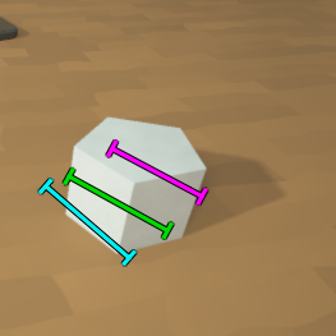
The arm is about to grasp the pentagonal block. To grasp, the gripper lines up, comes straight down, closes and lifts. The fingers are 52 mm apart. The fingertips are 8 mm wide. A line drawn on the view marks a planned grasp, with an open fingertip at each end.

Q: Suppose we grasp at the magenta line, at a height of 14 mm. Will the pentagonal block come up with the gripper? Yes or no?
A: No
